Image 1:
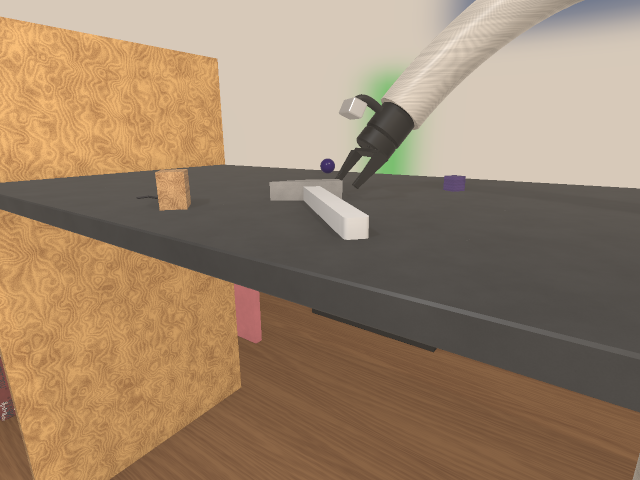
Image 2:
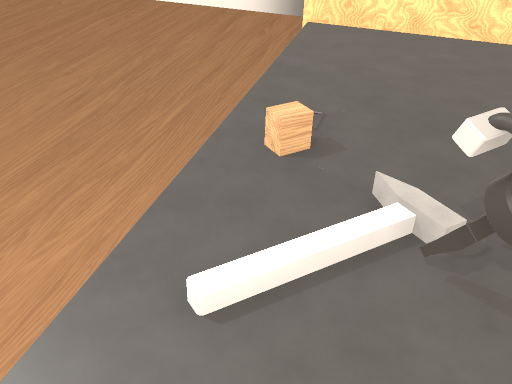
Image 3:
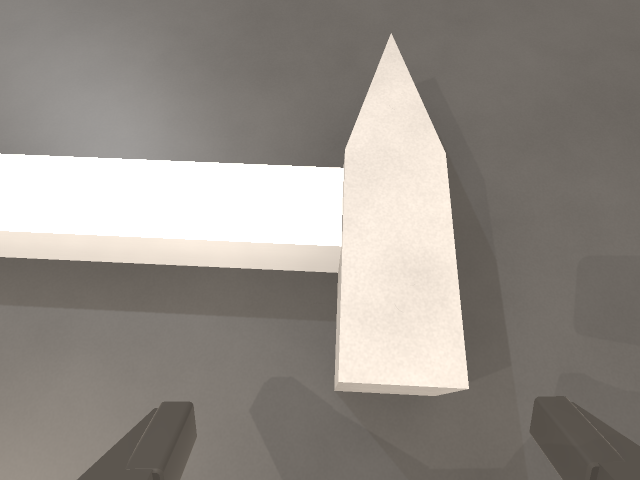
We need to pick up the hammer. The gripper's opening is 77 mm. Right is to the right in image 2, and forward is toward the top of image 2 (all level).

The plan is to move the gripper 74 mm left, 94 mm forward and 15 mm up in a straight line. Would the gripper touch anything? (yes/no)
no
